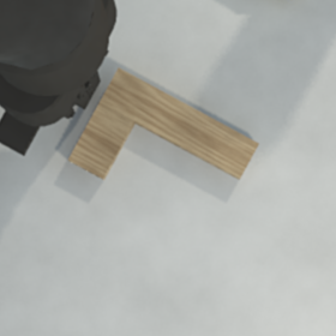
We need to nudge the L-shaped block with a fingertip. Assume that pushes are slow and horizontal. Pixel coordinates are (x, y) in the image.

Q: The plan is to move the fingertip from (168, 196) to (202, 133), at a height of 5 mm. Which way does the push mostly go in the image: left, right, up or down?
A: up

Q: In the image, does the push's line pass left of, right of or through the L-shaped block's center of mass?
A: Right of it

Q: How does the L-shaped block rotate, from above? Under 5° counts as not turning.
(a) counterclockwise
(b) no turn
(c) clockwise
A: a
